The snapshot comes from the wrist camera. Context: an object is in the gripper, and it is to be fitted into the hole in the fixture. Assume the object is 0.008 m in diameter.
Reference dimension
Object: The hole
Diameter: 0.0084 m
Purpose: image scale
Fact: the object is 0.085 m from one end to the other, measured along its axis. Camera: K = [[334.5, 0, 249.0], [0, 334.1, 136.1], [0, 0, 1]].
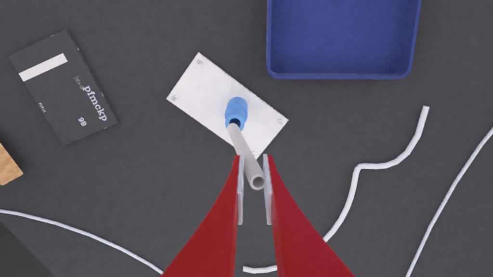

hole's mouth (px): x=234, y=123
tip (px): x=232, y=128
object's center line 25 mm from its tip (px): x=238, y=140
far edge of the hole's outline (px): x=233, y=129
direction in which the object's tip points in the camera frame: [-0.19, -0.31, 0.93]
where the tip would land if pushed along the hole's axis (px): x=233, y=125
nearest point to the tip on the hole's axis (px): x=234, y=127
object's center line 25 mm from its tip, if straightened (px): x=230, y=139
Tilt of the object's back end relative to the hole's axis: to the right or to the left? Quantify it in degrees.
right, 11 degrees
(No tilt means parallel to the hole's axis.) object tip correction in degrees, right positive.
11
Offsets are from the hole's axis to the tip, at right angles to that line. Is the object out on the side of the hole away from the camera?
Yes
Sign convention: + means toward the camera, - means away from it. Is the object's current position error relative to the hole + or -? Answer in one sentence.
The error is -.
